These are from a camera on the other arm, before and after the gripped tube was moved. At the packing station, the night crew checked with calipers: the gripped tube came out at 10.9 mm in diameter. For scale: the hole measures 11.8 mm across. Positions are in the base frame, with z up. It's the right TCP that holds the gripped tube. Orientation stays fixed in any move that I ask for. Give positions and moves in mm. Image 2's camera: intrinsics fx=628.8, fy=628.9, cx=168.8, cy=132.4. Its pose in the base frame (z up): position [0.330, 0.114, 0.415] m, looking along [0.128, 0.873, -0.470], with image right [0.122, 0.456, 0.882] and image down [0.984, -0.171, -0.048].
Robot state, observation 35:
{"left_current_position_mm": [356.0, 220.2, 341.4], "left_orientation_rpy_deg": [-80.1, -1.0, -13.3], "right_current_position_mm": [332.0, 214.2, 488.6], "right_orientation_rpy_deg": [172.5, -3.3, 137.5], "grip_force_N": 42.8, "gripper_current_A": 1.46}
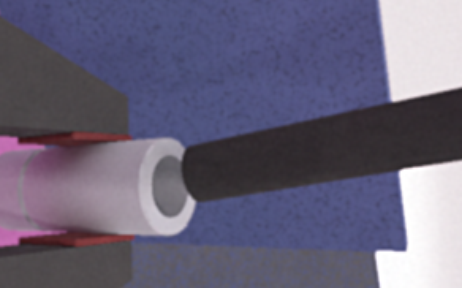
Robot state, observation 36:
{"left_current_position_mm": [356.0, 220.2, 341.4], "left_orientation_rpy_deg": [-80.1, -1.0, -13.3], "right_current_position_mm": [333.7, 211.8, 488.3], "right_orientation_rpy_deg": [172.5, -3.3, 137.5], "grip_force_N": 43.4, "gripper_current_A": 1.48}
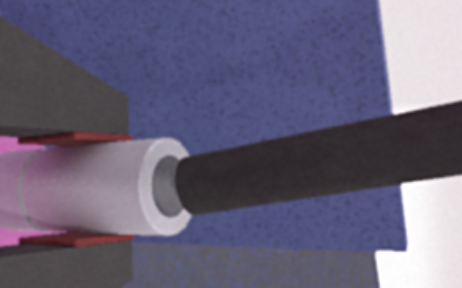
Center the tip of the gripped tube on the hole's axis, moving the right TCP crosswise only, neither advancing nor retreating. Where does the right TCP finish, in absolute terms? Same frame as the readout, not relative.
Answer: [333.7, 211.8, 488.3]

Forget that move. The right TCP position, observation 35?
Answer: [332.0, 214.2, 488.6]

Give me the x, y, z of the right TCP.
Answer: [333.7, 211.8, 488.3]

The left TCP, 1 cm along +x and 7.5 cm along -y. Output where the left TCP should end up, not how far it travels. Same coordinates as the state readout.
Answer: [366.0, 145.2, 341.4]

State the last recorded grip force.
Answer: 43.4 N
